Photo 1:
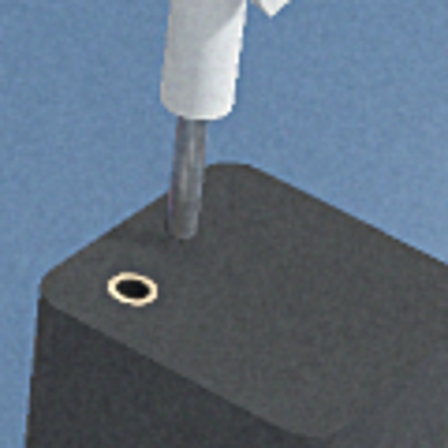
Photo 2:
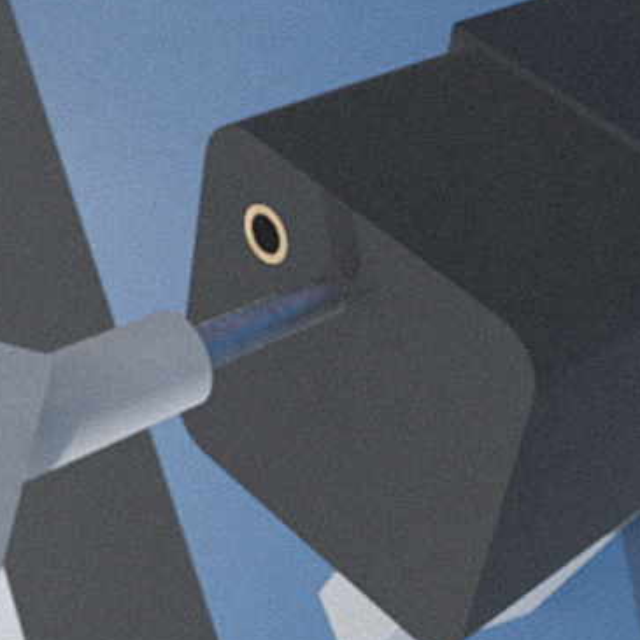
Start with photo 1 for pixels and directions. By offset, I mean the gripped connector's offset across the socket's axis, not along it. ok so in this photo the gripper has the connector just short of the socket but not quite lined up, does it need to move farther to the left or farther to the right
farther to the left

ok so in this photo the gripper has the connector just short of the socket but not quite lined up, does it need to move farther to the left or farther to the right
farther to the left

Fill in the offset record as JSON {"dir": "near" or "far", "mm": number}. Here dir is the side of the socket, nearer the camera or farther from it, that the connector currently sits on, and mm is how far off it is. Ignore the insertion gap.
{"dir": "far", "mm": 11.1}
